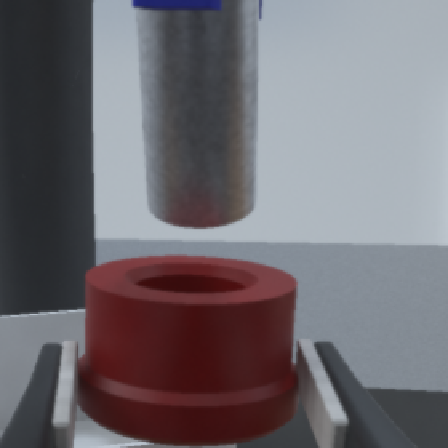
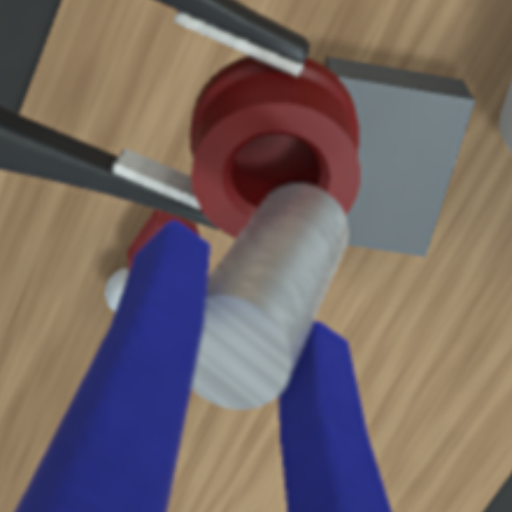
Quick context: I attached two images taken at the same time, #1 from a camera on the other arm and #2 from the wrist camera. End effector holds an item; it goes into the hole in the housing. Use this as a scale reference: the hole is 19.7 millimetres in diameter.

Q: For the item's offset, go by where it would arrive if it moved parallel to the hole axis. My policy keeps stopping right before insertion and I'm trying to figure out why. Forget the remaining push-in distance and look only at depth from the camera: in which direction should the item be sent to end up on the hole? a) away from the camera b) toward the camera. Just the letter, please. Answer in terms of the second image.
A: b
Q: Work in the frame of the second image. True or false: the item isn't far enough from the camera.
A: False
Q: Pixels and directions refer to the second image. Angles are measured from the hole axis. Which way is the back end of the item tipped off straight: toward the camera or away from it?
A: The back end is tipped toward the camera.
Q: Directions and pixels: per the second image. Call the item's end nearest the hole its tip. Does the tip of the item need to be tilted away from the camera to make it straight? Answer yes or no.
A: no
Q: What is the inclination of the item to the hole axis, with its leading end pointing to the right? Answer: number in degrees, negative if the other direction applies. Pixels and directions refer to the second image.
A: 15
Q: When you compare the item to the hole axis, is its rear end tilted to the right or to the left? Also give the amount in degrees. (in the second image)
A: 15° left
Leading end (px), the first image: [201, 201]
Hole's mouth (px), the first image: [190, 277]
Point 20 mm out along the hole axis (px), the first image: [195, 162]
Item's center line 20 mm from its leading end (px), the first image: [199, 94]
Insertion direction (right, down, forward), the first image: [-0.02, 0.97, 0.26]
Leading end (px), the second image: [302, 228]
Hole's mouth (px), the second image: [276, 178]
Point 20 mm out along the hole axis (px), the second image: [278, 233]
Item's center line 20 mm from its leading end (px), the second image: [278, 270]
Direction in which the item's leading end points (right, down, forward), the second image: [0.27, -0.22, 0.94]
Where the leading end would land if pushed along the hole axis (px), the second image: [299, 195]
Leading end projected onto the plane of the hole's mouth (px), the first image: [199, 269]
